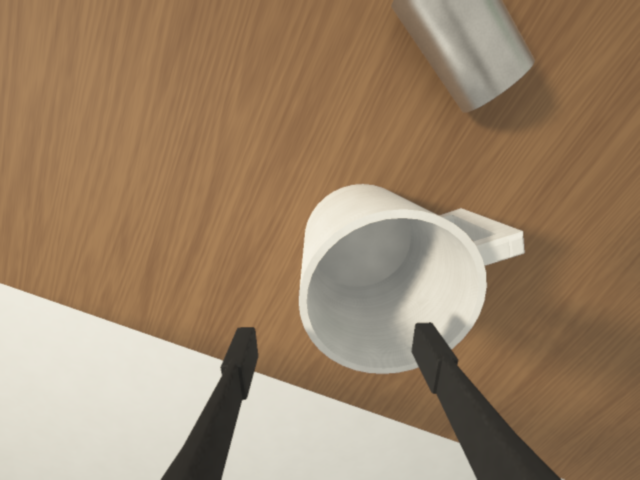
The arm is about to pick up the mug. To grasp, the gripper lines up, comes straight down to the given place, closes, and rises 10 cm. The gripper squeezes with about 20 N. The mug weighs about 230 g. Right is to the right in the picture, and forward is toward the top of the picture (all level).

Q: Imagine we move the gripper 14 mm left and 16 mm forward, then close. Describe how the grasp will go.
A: The fingers miss it, and close on air.

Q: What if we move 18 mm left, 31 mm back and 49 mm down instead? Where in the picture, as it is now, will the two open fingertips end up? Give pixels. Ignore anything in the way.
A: (249, 328) and (353, 326)

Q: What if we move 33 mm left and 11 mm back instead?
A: (186, 363) and (338, 358)

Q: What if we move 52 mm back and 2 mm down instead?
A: (267, 420) and (399, 415)

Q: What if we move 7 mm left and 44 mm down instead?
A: (261, 290) and (374, 287)

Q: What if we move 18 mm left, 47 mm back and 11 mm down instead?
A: (235, 399) and (362, 394)

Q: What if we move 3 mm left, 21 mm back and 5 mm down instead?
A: (257, 371) and (398, 366)

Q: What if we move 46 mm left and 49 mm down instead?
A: (199, 287) and (311, 284)

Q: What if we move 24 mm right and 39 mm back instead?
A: (312, 405) and (450, 400)
